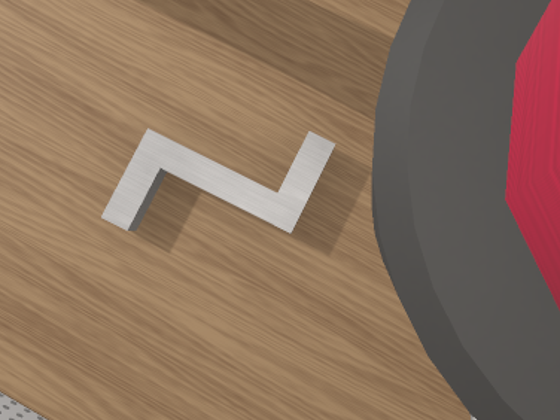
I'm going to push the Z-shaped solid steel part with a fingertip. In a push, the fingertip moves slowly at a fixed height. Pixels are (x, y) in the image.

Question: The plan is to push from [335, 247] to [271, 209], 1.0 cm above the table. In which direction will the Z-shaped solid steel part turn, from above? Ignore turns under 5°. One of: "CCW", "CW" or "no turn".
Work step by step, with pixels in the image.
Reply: In the image, it goes mostly left.
The center of mass is at [220, 181].
The push's line passes through the center of mass.
Pushing left, through the center of mass, slides it with almost no turn.
Answer: no turn
